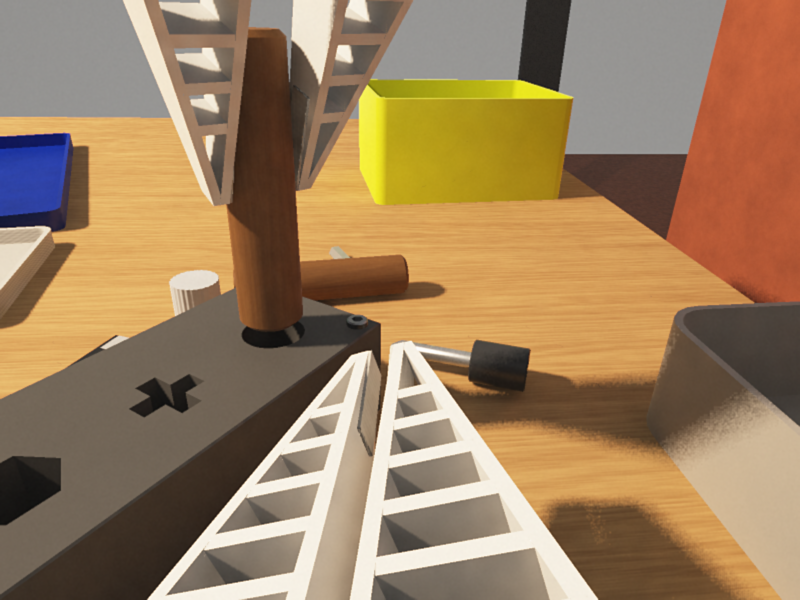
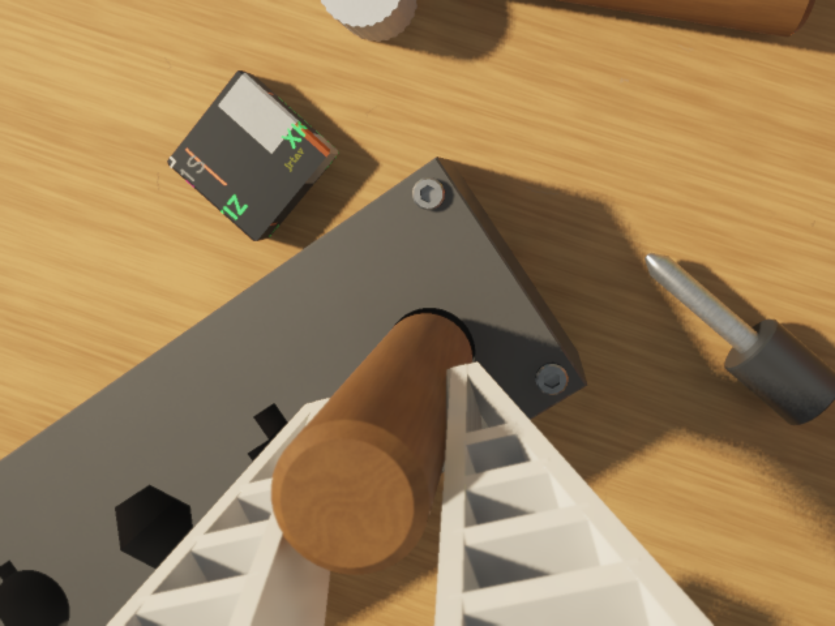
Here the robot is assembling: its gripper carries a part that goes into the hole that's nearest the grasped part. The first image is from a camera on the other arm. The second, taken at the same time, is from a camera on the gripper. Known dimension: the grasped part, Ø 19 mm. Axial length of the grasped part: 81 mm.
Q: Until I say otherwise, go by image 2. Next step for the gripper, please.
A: It's lined up and straight, so slide it straight in.
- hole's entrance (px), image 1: (273, 331)
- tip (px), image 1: (272, 318)
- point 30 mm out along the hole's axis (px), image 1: (265, 241)
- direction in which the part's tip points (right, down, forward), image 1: [-0.02, 0.89, 0.45]
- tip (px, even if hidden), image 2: (427, 357)
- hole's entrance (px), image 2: (430, 351)
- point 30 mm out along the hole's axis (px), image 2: (411, 386)
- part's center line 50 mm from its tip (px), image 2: (389, 426)
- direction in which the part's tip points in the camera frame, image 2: [0.13, -0.16, 0.98]
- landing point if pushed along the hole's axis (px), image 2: (430, 352)
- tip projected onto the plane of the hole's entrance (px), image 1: (273, 332)
